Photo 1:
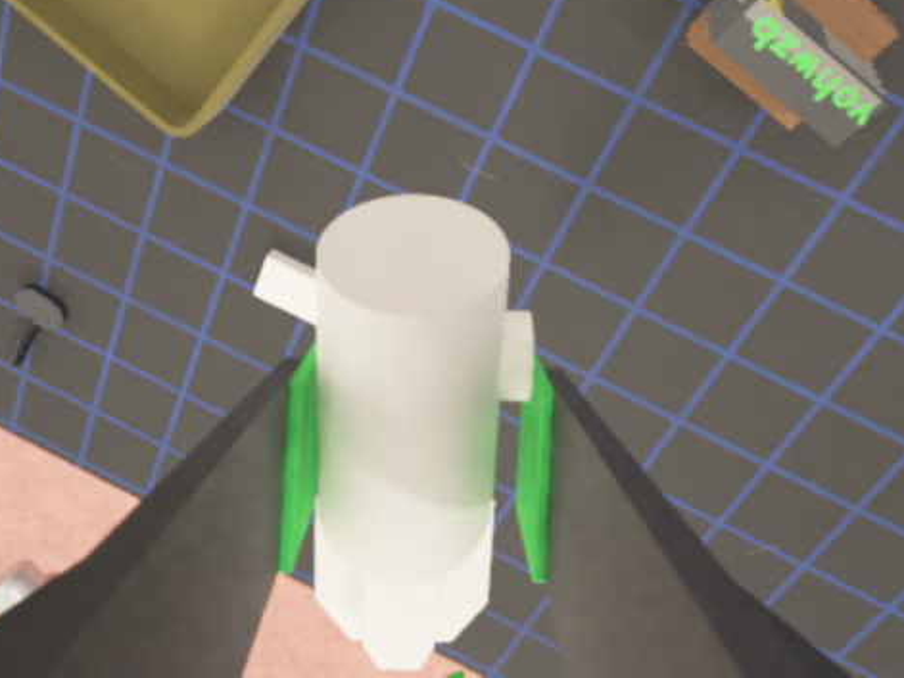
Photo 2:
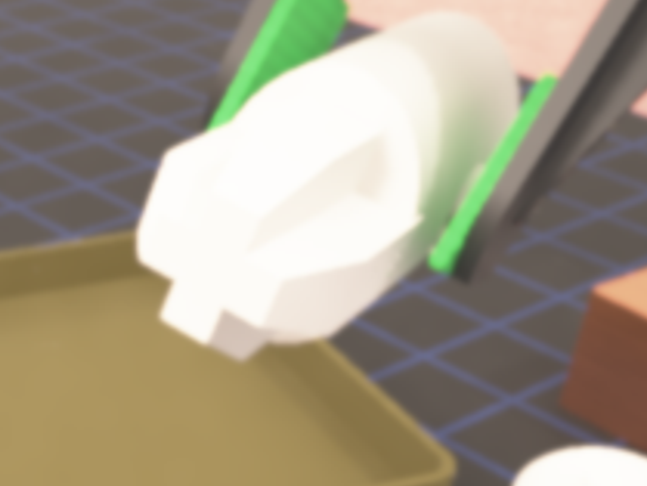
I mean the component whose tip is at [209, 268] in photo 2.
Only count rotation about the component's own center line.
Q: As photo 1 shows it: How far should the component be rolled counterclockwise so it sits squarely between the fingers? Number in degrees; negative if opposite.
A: 0
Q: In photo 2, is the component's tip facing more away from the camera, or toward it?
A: Toward
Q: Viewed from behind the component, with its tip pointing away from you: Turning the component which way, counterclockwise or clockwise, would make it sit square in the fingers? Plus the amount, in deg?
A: 0°
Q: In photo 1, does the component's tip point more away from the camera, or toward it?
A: Away
